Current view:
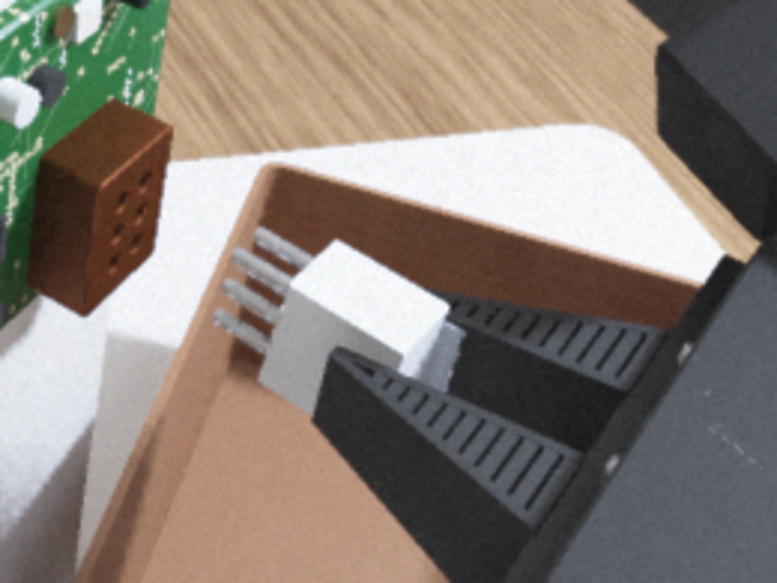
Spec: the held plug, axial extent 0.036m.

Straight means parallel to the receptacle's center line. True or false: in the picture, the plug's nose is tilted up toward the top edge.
True
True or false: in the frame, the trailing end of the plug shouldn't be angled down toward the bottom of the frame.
True
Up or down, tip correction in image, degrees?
Down 4°
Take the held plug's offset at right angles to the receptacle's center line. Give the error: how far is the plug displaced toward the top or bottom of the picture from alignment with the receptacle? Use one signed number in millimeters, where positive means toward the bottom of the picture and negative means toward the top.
-0.9 mm
